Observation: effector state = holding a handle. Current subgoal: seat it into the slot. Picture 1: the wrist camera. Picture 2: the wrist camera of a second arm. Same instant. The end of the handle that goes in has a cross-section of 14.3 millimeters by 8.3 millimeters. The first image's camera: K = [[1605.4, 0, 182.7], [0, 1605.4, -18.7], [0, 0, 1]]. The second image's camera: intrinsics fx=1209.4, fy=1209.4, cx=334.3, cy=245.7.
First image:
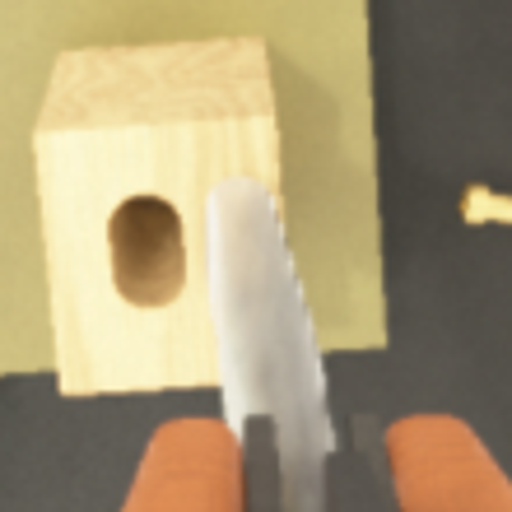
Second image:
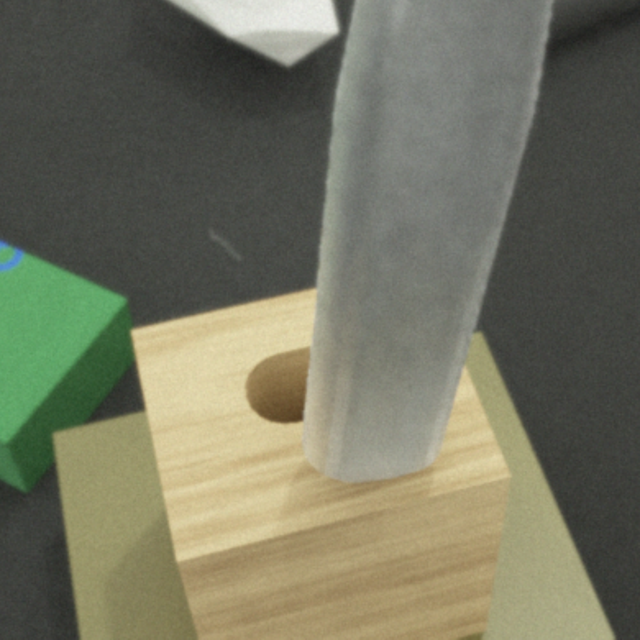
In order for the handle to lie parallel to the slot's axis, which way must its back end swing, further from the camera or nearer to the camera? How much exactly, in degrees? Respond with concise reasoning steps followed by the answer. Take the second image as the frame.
Leading end at (369, 459)
50 mm back along its center line: (434, 108)
If it were straight, that would be at (364, 96)
The difference has a component of 11.7 px nearer to the camera
At about 9.56 px/mm, that's 11.7 / 9.56 = 1.2 mm
Its back end leans asin(1.2 / 50) = 1° that way, so its leading end points further from the camera
Answer: Further, 1°
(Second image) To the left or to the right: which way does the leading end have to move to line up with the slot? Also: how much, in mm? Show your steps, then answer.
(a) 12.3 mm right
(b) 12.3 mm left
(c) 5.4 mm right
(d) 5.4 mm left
Leading end at (369, 459), slot at (314, 380)
Gap along the axis ≈ 0.6 mm
Pushed straight in, it lands at (369, 462)
Its miss has a component of 50.5 px to the right
Scale that way ≈ 9.42 px/mm
Offset = 50.5 / 9.42 = 5.4 mm
Answer: d
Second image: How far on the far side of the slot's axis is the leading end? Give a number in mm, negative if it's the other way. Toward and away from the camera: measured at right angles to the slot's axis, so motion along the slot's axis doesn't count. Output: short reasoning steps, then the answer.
The second image: leading end at (369, 459), slot at (314, 380)
The first image: leading end at (237, 225), slot at (147, 251)
Let g be the gap along the axis, d the offset away from the second image's camera, and s the offset to the right in the second image
s ≈ 5.4 mm
In the second image it looks -8.4 mm out along the axis: 0.57 g + 0.82 d - 0.03 s = -8.4
In the first image it looks 10.7 mm across the axis (right is positive): -1.0 d + 0.06 s = 10.7
Solving: g = 0.5 mm, d = -10.4 mm
Answer: -10.4
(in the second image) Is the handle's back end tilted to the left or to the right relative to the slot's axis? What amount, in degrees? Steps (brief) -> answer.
Leading end at (369, 459)
50 mm back along its center line: (434, 108)
If it were straight, that would be at (364, 96)
The difference has a component of 69.6 px to the right
At about 14.01 px/mm, that's 69.6 / 14.01 = 5.0 mm
Its back end leans asin(5.0 / 50) = 6° that way, so its leading end points to the left
Answer: Right, 6°
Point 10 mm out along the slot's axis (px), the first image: (144, 284)
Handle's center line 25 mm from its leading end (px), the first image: (251, 289)
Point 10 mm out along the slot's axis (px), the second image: (310, 325)
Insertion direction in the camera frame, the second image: [0.03, 0.65, 0.76]
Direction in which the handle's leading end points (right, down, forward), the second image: [-0.07, 0.64, 0.77]
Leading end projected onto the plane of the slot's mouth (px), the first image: (237, 223)
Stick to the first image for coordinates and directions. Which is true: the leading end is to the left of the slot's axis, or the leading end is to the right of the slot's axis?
Right
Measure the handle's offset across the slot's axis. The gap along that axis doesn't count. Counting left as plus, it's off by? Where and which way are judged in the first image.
-11.0 mm
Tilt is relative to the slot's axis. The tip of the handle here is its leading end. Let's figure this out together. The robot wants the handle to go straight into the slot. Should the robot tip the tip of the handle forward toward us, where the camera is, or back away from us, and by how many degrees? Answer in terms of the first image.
Forward toward us, 5 degrees.
